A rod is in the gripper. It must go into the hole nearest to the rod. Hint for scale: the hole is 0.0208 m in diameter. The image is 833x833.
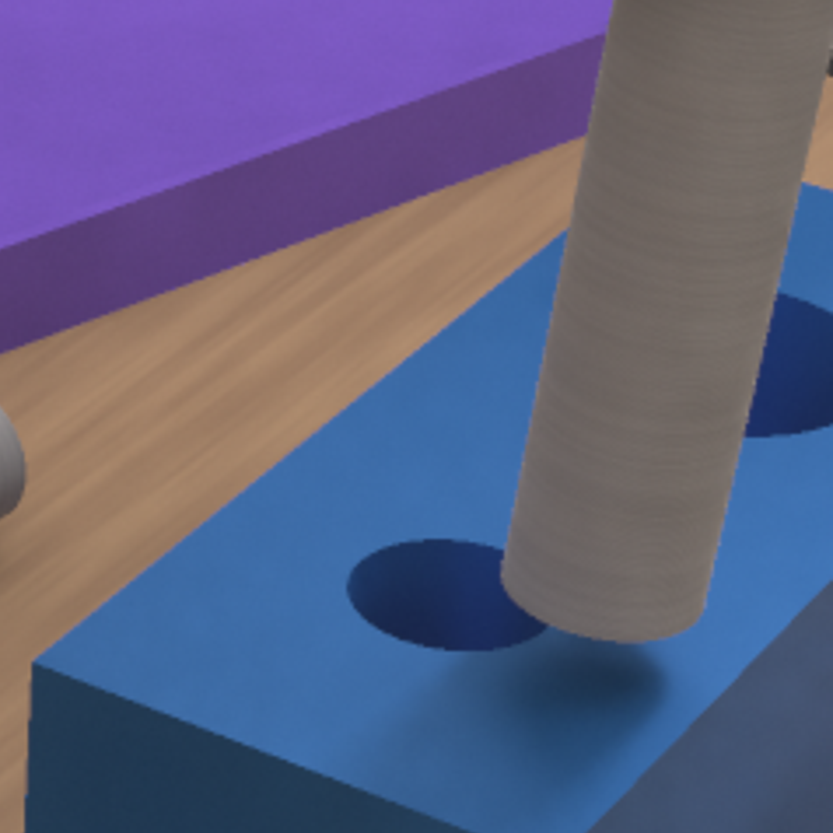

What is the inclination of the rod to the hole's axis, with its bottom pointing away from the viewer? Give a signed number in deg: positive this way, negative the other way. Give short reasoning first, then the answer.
If it were straight, the rod would be seen about 58° from end-on
It's seen about 60° from end-on
Its rear end leans 60 - 58 = 2° away from the viewer, so its bottom points toward the viewer
So: -2

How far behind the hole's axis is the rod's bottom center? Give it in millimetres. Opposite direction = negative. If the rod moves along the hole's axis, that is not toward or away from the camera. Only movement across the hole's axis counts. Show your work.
Bottom at (602, 587), hole at (452, 594)
Gap along the axis ≈ 7.6 mm
Pushed straight in, it lands at (593, 653)
Its miss has a component of 42.9 px toward the viewer
Scale that way ≈ 5.45 px/mm
Offset = 42.9 / 5.45 = 7.9 mm
So: -7.9

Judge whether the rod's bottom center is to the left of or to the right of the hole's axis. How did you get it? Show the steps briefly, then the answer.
Bottom at (602, 587), hole at (452, 594)
Gap along the axis ≈ 7.6 mm
Pushed straight in, it lands at (593, 653)
Its miss has a component of 146.9 px to the right
Scale that way ≈ 10.44 px/mm
Offset = 146.9 / 10.44 = 14.1 mm
So: right

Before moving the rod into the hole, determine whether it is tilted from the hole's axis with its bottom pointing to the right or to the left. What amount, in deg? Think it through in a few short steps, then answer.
Bottom at (602, 587)
50 mm back along its center line: (703, 109)
If it were straight, that would be at (667, 110)
The difference has a component of 36.1 px to the right
At about 11.54 px/mm, that's 36.1 / 11.54 = 3.1 mm
Its rear end leans asin(3.1 / 50) = 4° that way, so its bottom points to the left
So: left, 4°
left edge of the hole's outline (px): (347, 581)
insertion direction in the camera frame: [0.01, 0.83, 0.55]
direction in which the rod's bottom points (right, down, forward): [-0.06, 0.84, 0.54]
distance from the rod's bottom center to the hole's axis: 16.1 mm
